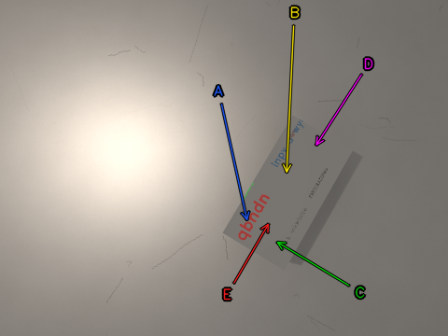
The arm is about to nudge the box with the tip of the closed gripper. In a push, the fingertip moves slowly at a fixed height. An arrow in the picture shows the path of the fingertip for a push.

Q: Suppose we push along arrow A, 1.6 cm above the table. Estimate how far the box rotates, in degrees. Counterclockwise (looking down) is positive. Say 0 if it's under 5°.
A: 21
